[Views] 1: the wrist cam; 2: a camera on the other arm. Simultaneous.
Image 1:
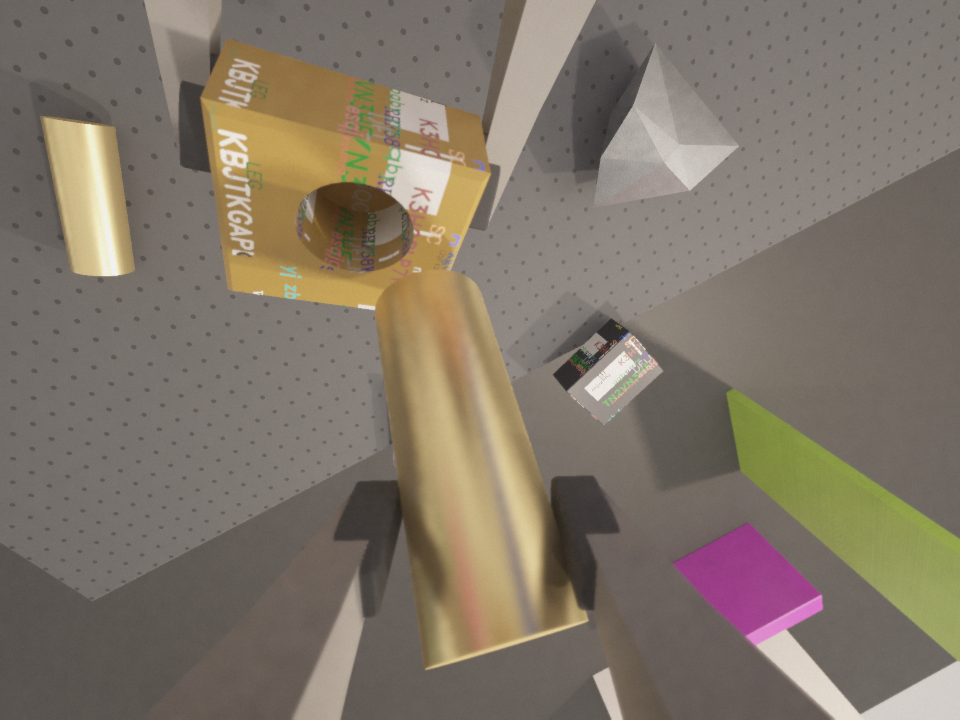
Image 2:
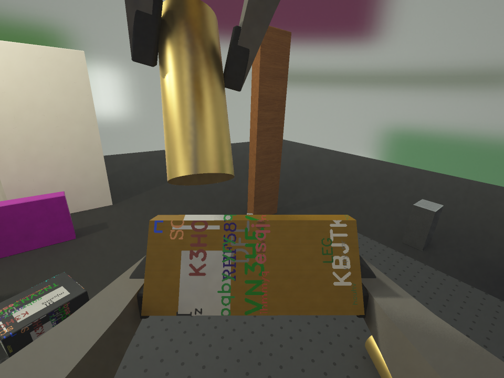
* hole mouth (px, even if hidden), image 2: (247, 219)
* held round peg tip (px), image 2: (202, 179)
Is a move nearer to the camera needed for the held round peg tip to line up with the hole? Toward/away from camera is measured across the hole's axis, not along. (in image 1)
yes
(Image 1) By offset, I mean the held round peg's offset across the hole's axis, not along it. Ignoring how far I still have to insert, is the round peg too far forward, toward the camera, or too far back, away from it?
It's too far back.
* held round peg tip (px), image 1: (429, 309)
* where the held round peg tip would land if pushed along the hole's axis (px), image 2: (200, 220)
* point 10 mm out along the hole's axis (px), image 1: (354, 260)
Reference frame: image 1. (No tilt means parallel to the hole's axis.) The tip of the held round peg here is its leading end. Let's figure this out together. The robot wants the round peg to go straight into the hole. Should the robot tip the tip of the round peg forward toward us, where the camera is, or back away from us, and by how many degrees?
Forward toward us, 3 degrees.
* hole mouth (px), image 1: (356, 231)
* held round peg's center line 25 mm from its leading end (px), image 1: (449, 393)
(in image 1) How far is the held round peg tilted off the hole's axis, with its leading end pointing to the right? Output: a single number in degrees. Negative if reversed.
-7
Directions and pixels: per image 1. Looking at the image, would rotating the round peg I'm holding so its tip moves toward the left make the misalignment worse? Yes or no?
Yes
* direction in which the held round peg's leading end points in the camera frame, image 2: [0.12, 0.98, -0.13]
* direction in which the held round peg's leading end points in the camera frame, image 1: [-0.24, -0.80, 0.55]
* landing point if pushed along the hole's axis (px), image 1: (426, 261)
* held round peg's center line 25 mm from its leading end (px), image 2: (196, 123)
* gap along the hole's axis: 16.7 mm
